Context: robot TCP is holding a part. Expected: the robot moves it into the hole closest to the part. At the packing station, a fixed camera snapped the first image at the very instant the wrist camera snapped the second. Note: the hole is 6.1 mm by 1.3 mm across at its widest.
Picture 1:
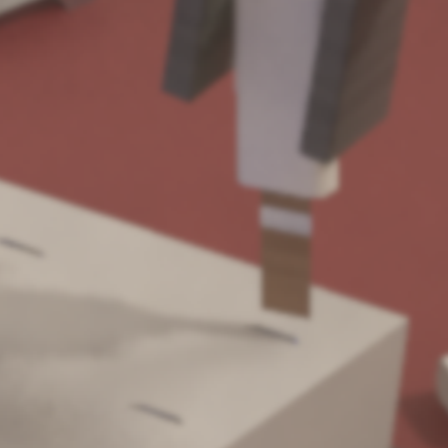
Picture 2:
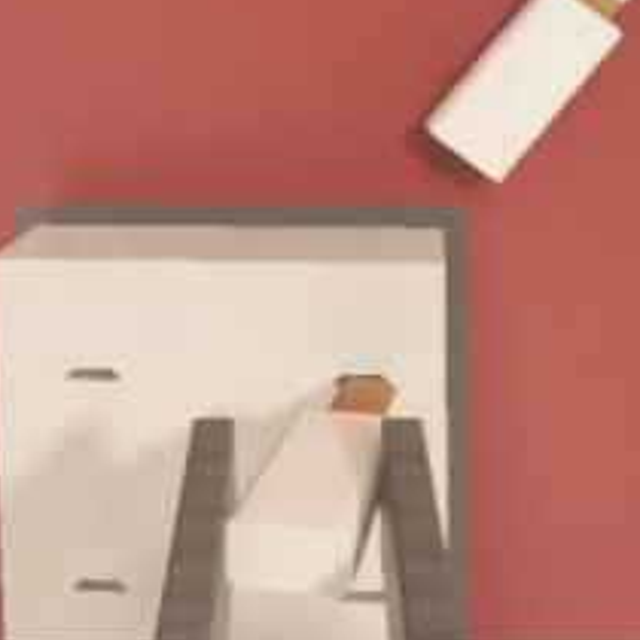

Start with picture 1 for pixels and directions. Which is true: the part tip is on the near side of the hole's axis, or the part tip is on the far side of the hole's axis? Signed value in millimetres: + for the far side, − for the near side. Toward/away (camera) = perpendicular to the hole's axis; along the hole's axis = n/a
+0.2

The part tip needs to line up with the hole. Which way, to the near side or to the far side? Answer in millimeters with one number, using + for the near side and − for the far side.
+0.2

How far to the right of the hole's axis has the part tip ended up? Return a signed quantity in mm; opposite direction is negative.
+1.1

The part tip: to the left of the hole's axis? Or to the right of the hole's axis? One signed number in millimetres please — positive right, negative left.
+1.1

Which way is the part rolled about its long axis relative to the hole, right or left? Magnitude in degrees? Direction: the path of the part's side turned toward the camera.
Left, 1°

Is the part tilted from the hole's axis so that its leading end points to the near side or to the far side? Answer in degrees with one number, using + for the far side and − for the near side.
-2

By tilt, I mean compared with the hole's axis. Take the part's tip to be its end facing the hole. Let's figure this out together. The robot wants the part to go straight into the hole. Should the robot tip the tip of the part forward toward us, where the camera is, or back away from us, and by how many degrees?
Back away from us, 2 degrees.

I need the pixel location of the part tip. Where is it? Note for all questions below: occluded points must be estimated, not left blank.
[287, 313]

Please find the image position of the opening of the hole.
[273, 333]

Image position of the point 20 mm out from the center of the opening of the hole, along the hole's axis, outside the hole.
[298, 147]

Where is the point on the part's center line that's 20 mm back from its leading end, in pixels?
[287, 122]

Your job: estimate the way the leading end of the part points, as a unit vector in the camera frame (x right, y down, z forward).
[0.00, 0.93, 0.37]

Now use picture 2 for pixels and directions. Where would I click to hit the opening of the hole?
[361, 380]

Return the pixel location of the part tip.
[369, 382]

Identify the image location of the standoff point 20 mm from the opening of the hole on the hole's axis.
[348, 463]

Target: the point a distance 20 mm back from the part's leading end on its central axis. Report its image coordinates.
[327, 470]

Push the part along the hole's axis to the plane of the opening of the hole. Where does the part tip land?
[370, 374]

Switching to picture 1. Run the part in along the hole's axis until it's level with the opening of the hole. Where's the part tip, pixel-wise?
[284, 333]

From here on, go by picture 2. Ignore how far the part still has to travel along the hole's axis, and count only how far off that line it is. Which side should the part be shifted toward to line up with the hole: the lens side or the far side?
the far side

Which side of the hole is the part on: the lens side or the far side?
the lens side

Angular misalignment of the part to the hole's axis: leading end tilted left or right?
Right

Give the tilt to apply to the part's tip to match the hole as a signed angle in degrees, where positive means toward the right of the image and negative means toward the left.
-7°
